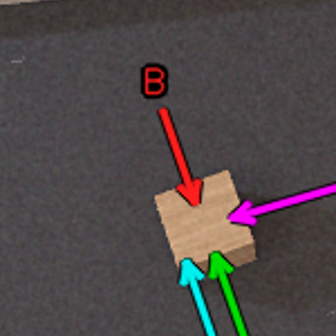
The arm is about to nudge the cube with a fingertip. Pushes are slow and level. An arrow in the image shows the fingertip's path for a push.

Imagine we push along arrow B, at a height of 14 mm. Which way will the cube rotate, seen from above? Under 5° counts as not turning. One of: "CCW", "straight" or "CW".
straight
